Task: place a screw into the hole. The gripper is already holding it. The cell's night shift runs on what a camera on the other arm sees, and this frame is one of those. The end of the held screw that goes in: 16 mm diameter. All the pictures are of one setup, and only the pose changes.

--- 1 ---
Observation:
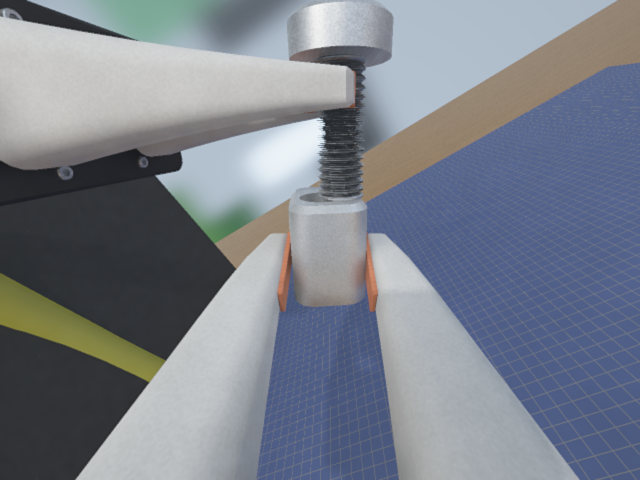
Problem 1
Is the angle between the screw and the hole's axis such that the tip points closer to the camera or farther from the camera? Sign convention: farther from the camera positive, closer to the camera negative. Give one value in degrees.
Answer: 0
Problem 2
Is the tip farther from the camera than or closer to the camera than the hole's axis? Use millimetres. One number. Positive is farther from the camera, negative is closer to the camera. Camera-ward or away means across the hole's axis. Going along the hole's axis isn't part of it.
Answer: -1
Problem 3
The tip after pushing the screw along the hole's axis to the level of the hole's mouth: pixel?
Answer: [341, 197]

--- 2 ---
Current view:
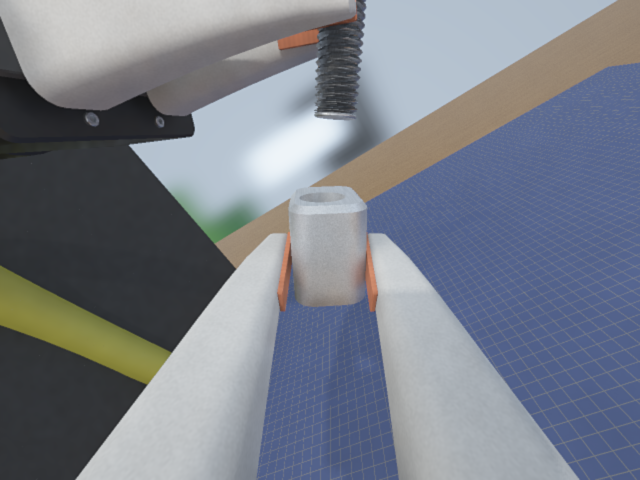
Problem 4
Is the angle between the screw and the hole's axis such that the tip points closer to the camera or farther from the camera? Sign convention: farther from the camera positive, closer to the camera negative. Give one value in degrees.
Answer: -2
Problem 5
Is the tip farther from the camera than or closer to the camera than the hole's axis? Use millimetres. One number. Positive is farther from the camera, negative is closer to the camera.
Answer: 12
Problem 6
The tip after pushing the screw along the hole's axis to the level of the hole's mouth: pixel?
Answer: [336, 189]

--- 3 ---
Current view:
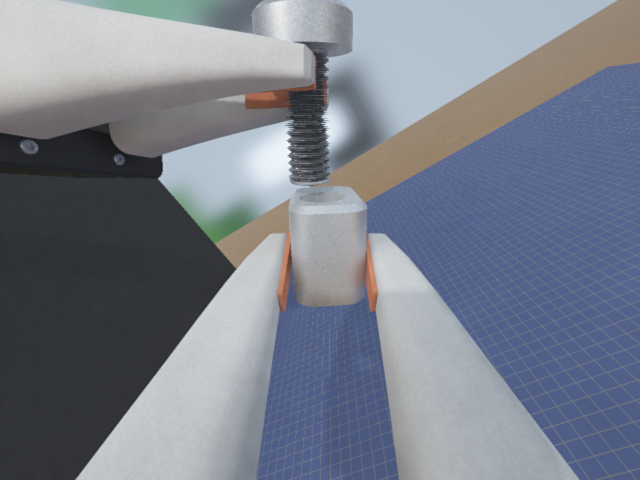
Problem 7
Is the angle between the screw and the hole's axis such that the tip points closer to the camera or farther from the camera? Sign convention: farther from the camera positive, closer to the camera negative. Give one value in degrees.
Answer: 4
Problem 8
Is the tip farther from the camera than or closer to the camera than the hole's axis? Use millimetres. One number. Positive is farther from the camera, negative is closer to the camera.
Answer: 9
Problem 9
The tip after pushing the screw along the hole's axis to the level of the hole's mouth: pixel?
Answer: [310, 192]

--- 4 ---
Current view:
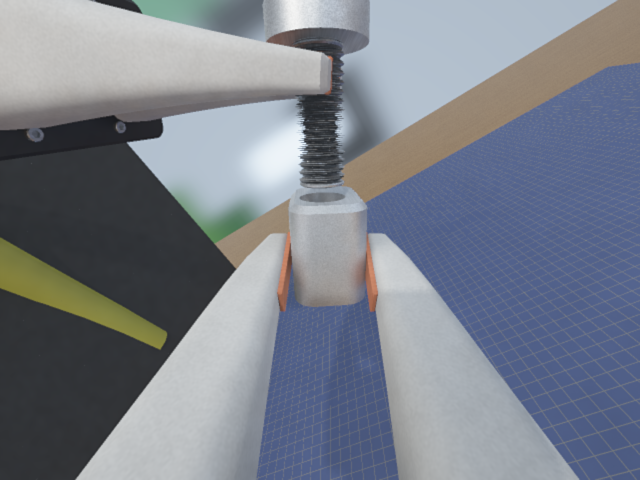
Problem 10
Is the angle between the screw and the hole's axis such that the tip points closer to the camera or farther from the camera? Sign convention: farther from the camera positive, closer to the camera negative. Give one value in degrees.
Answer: 0
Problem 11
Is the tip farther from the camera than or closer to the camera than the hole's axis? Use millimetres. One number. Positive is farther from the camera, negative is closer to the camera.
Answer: 0
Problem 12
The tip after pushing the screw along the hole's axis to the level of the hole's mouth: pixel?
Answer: [322, 196]

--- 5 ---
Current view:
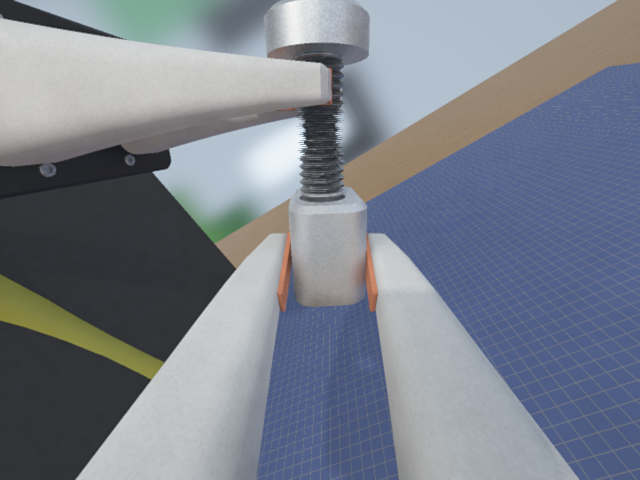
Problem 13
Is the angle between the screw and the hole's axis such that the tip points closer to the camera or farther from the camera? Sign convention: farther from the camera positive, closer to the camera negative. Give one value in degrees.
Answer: 0
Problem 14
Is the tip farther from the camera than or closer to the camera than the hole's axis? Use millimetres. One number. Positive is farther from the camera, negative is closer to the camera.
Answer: 0
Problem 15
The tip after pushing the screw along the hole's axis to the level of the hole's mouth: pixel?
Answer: [322, 196]

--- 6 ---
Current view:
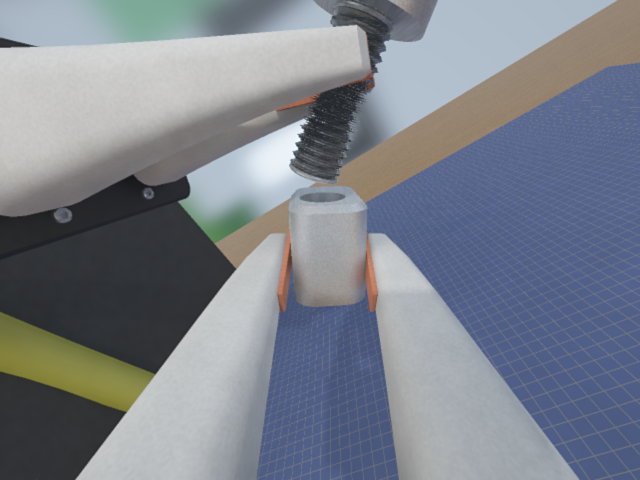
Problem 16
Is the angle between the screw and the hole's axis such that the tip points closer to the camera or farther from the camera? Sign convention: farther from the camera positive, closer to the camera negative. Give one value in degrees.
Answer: 6
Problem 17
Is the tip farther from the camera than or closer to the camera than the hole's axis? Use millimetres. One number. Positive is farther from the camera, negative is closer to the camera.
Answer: -11
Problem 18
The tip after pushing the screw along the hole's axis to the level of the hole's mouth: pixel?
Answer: [314, 205]

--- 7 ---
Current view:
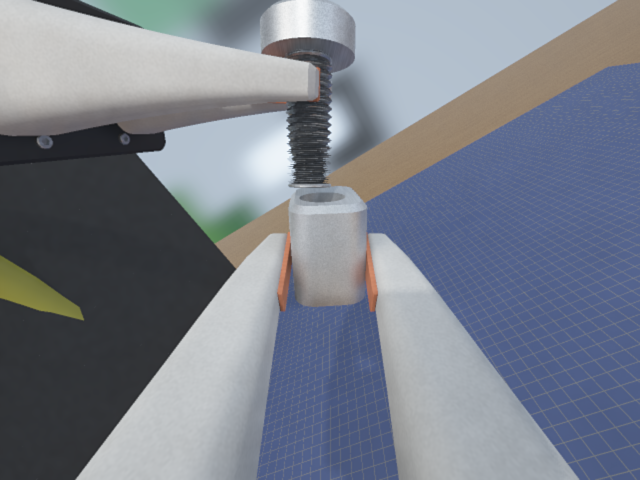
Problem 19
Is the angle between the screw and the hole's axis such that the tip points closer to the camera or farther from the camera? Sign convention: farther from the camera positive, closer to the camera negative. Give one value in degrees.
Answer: -8
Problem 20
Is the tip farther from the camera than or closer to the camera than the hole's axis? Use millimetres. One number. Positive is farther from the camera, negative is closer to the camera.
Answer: 3
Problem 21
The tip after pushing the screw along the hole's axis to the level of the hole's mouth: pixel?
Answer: [310, 195]

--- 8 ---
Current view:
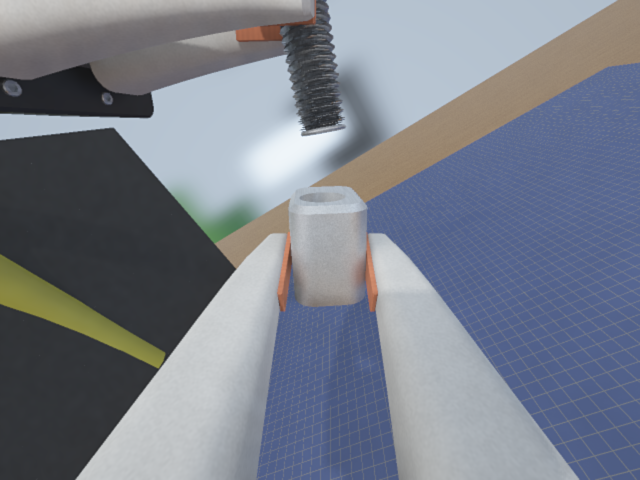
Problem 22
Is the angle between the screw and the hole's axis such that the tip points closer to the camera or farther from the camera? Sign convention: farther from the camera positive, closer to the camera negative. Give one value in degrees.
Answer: -2
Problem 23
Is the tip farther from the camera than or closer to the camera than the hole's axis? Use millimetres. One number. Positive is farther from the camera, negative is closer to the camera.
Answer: 2
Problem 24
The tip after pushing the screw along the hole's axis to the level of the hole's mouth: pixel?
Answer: [325, 195]
